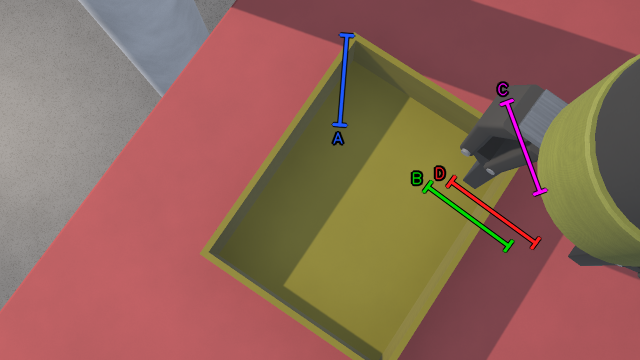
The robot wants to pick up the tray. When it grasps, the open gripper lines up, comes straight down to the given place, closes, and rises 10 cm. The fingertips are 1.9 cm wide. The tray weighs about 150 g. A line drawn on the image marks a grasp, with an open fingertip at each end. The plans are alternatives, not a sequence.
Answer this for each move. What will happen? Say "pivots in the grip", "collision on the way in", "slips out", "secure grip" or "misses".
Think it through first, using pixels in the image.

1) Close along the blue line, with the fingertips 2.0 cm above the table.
Open fingertips: (339, 124) and (346, 35)
Way in: clear.
The fingers overlap it by 2.2 cm from their tips.
Width at the pads: 3.2 cm
Once gripped, the pads press on it about 20° from head-on.
Weight: about 150 g
Center of mass: (365, 204), 9.8 cm horizontally from the middle of where it's gripped
The pads can hold that.
Answer: secure grip

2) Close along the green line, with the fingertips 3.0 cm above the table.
Open fingertips: (427, 186) and (508, 245)
Way in: clear.
The fingers overlap it by 1.2 cm from their tips.
Width at the pads: 0.5 cm
Once gripped, the pads press on it head-on.
Weight: about 150 g
Center of mass: (365, 204), 7.1 cm horizontally from the middle of where it's gripped
The pads can hold that.
Answer: secure grip
